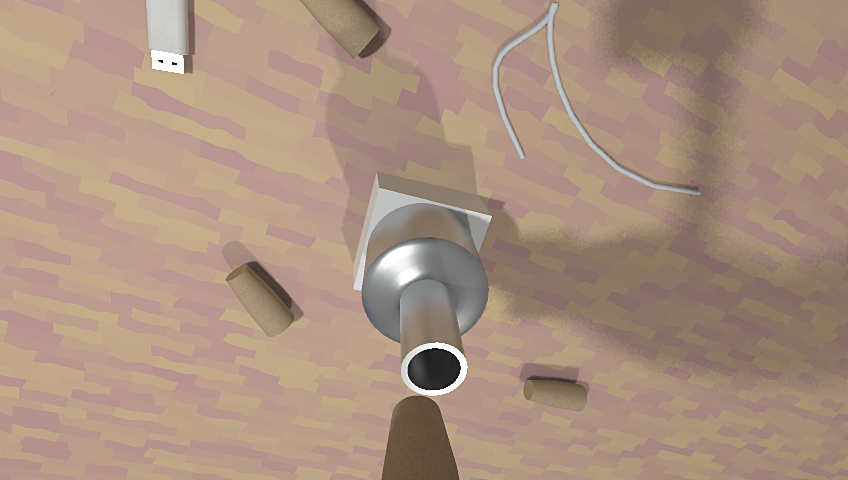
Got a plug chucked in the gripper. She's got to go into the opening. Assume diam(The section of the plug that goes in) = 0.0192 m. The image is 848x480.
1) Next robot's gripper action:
Tilt the plug's rear end 6.3° to the far side, pivoting on its tip. Shift the plug 7.1 mm right and 8.9 mm to the far side. Then slide it straight in.
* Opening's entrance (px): [434, 369]
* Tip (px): [416, 415]
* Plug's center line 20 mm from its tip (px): [419, 468]
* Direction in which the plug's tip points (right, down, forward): [-0.06, -0.31, 0.95]
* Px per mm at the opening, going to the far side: 2.1
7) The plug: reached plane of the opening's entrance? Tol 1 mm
No
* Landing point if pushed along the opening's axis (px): [412, 352]
